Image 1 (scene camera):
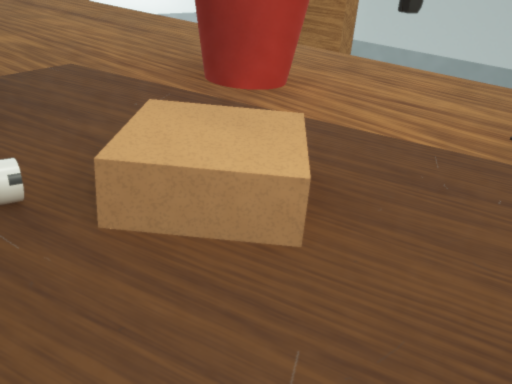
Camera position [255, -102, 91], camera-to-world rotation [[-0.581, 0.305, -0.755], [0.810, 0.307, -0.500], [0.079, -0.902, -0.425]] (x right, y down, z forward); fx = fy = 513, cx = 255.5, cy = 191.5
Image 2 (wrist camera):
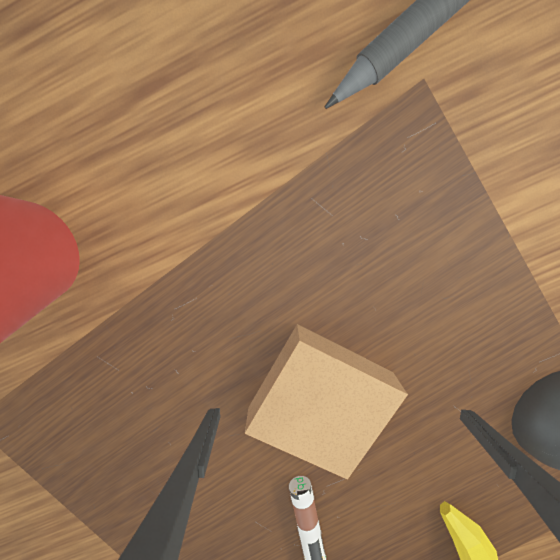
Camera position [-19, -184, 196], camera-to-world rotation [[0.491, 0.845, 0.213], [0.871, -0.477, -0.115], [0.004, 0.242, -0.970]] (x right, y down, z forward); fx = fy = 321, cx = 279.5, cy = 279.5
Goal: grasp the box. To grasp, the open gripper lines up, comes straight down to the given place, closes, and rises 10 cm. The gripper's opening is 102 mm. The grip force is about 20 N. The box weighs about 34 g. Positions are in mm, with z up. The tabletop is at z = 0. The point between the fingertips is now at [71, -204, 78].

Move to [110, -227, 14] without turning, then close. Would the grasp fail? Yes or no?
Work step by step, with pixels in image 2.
Open fingertips: [239, 410] and [394, 411]
Their height above the table: 14 mm
Way in: clear.
The fingers overlap it by 12 mm from their tips.
Width at the pads: 85 mm
Once gripped, the pads press on it about 25° from head-on.
Weight: about 34 g
Center of mass: [322, 401], 7 mm horizontally from the middle of where it's gripped
The pads can hold that.
Answer: No

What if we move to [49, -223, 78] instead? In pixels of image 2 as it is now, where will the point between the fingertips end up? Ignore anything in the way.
[276, 393]

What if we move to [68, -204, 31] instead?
[322, 356]
